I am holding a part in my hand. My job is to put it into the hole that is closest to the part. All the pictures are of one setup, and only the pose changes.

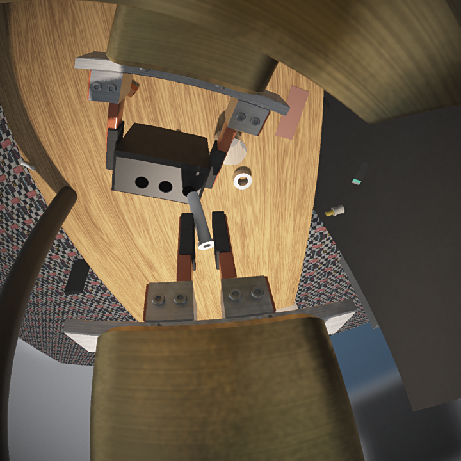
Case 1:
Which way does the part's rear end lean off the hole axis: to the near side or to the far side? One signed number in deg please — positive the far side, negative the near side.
19
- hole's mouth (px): (189, 191)
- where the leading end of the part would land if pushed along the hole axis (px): (192, 191)
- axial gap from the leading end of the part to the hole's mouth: 4.1 mm

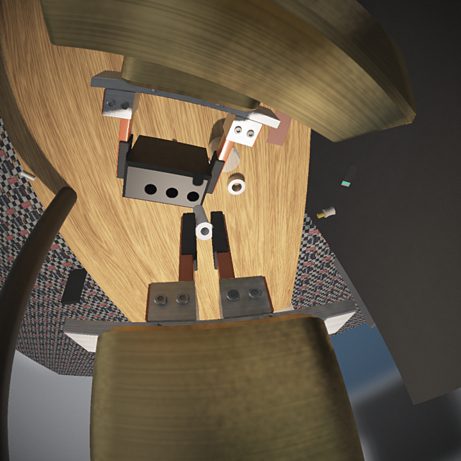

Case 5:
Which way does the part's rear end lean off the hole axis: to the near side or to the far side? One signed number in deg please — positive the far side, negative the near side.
-18
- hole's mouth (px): (193, 196)
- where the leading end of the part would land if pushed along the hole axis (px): (196, 195)
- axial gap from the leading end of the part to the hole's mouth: 15.6 mm

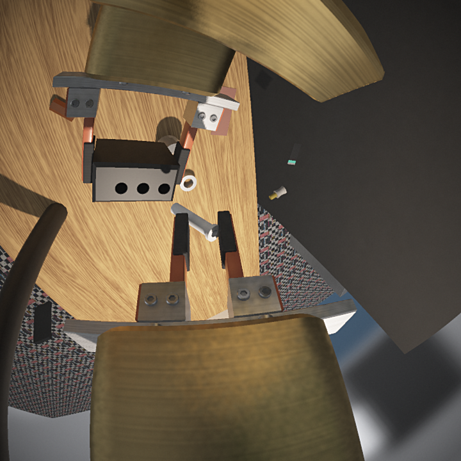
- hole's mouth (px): (164, 188)
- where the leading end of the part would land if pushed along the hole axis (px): (166, 189)
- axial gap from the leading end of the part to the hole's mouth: 23.1 mm

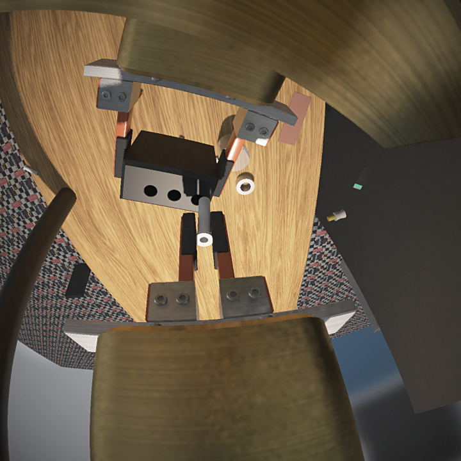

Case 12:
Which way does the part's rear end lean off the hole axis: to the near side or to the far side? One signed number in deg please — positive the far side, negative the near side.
0
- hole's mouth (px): (197, 200)
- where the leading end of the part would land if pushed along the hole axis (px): (204, 201)
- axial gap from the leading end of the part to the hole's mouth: 0.3 mm
